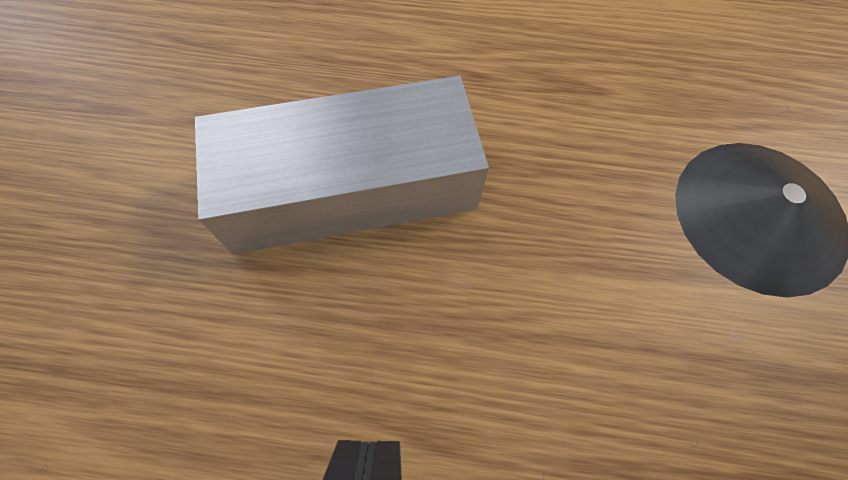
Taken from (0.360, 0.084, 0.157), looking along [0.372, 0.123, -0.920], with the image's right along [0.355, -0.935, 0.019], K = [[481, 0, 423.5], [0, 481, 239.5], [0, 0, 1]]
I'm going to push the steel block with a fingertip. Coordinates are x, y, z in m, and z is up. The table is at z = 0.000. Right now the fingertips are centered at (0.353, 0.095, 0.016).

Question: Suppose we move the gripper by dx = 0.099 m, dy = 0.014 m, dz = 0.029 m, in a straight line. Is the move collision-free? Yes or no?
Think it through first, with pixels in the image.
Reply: Path of the gripper's tip: (368, 455) to (449, 90)
Height above the table: 0.016 m to 0.045 m
Nothing is in the way.
Answer: Yes

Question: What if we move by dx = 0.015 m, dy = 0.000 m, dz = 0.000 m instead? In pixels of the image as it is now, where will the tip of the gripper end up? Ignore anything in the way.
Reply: (390, 399)

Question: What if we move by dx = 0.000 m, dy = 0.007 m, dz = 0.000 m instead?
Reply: (345, 446)

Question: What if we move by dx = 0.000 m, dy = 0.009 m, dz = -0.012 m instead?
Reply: (344, 443)

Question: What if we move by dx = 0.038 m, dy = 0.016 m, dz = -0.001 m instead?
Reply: (371, 307)
